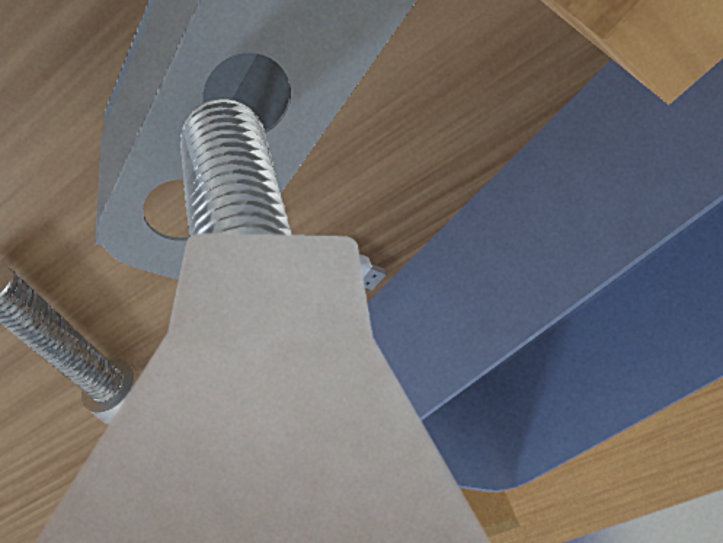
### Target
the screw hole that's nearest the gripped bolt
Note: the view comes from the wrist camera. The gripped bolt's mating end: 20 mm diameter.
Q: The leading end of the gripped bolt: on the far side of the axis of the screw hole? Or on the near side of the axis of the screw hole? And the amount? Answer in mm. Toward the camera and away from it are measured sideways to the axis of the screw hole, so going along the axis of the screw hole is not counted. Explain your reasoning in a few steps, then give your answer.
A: Tip at (222, 136), screw hole at (247, 98)
Gap along the axis ≈ 9.3 mm
Pushed straight in, it lands at (218, 116)
Its miss has a component of 10.7 px to the far side
Scale that way ≈ 3.87 px/mm
Offset = 10.7 / 3.87 = 2.8 mm
Answer: Far side, 2.8 mm
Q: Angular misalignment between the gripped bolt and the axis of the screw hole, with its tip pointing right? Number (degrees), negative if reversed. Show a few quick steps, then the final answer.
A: Tip at (222, 136)
30 mm back along its center line: (236, 217)
If it were straight, that would be at (238, 217)
The difference has a component of 1.3 px left
At about 4.99 px/mm, that's 1.3 / 4.99 = 0.3 mm
Its tail end leans asin(0.3 / 30) = 1° that way, so its tip points right
Answer: 1
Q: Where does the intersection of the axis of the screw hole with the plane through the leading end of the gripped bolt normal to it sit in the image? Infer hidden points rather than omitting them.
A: (252, 118)
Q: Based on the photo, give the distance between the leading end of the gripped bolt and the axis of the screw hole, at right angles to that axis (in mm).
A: 8.3 mm
